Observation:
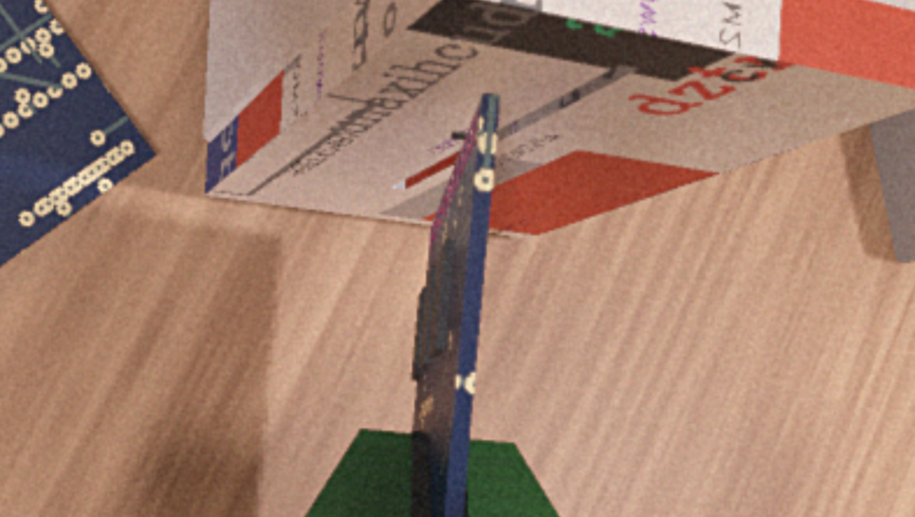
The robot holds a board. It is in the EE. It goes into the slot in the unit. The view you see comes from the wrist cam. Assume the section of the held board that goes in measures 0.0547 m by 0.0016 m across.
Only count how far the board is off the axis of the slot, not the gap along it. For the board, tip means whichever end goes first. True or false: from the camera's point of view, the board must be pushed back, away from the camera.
True
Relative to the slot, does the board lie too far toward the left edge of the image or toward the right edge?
It lies too far toward the left edge.
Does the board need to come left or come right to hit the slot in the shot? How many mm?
Right, 3.5 mm
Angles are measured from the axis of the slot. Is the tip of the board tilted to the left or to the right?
The tip is tilted to the right.
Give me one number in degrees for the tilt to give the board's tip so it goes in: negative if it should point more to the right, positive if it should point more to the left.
+2°
